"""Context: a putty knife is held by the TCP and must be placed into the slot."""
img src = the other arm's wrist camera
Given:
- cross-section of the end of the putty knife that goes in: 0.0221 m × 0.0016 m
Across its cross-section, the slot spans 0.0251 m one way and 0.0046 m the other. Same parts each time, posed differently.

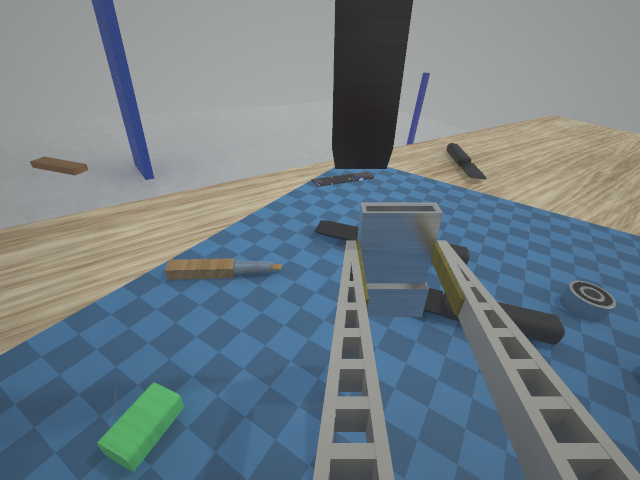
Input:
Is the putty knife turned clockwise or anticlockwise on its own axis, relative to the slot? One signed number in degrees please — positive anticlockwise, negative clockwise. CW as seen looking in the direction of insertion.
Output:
0
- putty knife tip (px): [360, 168]
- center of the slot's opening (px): [400, 207]

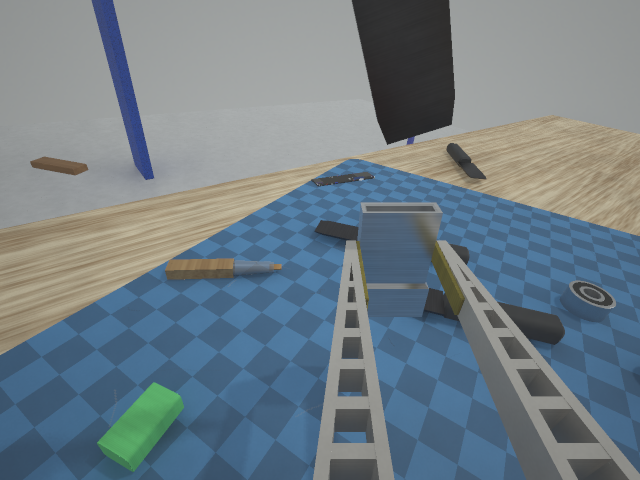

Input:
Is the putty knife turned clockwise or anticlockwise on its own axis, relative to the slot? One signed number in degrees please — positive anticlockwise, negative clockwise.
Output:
0
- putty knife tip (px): [418, 134]
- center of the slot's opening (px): [400, 207]
